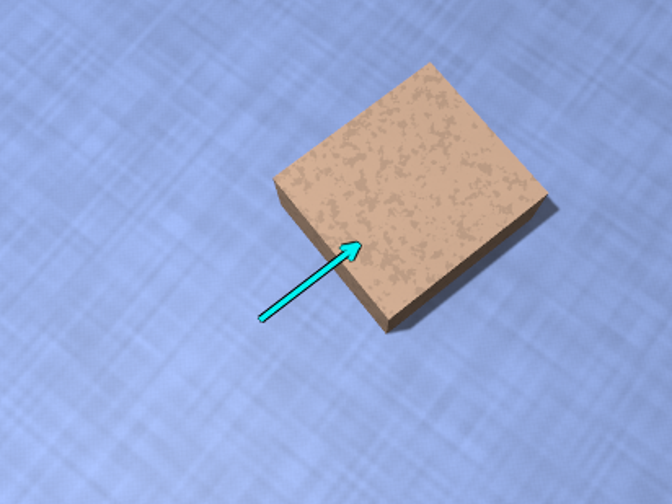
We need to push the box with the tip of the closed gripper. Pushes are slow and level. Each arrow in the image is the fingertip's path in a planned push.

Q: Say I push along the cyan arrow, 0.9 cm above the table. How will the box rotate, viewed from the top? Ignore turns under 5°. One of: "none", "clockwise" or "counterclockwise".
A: none
